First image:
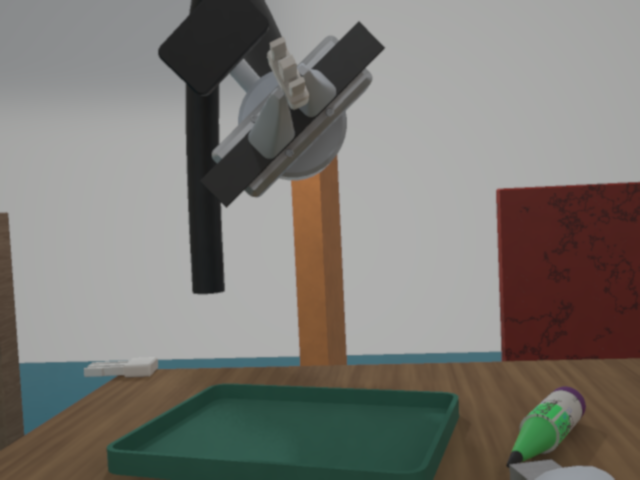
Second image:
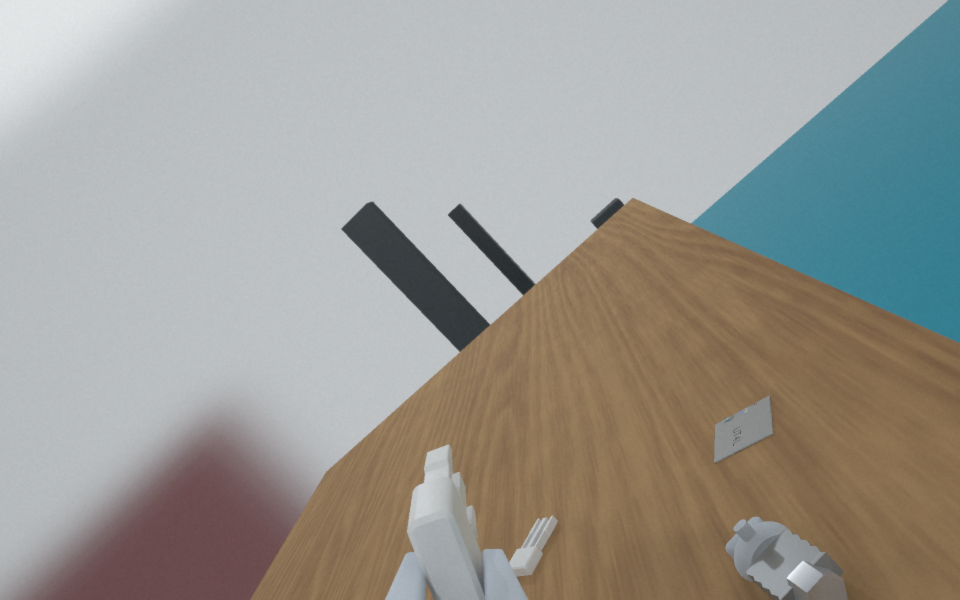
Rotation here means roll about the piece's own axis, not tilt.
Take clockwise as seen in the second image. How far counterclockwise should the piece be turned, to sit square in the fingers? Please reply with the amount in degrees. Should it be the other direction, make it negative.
-19.1
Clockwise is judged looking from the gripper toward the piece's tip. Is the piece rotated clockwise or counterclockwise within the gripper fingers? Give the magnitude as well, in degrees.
19.1° counterclockwise
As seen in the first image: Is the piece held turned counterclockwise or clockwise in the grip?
Clockwise
